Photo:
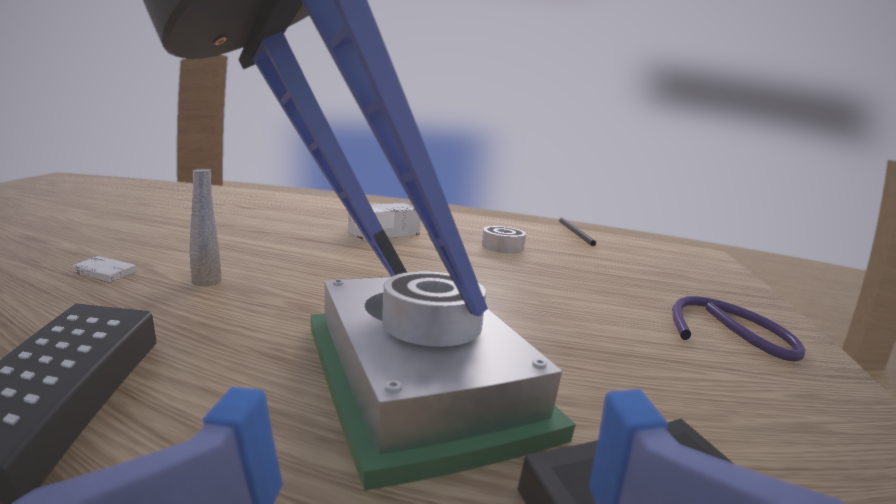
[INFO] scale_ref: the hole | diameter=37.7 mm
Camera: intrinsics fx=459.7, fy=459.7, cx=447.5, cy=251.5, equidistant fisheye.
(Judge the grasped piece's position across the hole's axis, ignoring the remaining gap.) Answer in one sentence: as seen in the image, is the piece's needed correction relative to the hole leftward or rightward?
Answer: Its needed correction is leftward.
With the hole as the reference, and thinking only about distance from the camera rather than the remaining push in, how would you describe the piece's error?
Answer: Closer to the camera than the target
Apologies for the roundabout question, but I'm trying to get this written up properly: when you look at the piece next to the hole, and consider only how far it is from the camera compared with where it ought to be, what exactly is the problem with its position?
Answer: It's too close to the camera
